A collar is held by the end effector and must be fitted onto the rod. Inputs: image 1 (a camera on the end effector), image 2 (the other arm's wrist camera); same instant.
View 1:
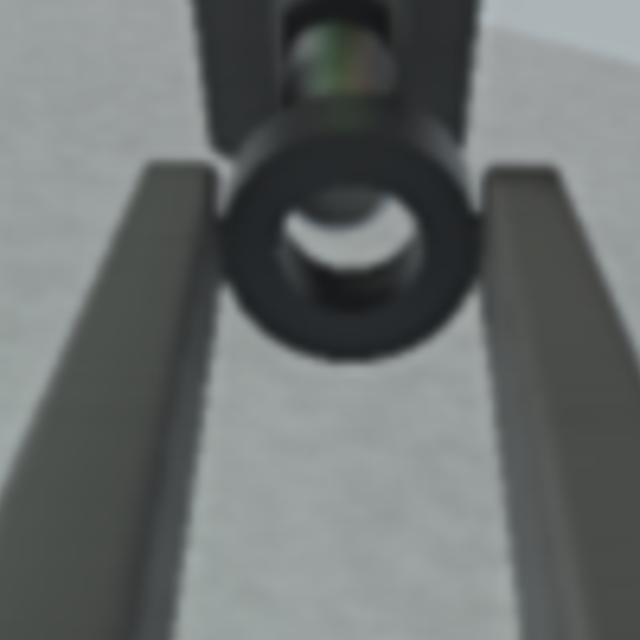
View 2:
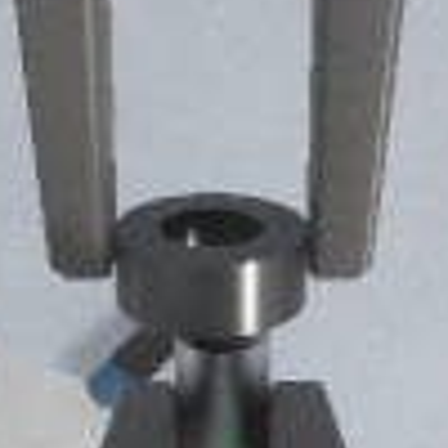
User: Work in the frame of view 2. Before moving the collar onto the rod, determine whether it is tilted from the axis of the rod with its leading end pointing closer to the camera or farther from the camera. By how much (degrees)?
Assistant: 0 deg
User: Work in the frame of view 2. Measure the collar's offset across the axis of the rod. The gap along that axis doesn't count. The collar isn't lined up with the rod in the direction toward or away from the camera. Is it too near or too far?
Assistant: Too far
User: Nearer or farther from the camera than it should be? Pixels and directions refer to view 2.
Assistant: farther
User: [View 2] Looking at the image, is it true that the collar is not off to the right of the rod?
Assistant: Yes
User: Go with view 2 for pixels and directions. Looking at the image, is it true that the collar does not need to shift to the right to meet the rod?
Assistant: No
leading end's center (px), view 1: (350, 207)
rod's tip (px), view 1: (336, 181)
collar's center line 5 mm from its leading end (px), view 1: (350, 232)
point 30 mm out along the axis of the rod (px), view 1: (331, 349)
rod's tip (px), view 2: (222, 323)
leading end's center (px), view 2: (211, 296)
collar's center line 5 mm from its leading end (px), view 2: (211, 256)
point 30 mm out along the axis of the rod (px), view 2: (222, 70)
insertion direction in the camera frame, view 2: [0.00, 0.89, 0.47]
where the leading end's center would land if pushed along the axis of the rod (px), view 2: (211, 319)
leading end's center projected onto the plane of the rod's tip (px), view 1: (350, 192)
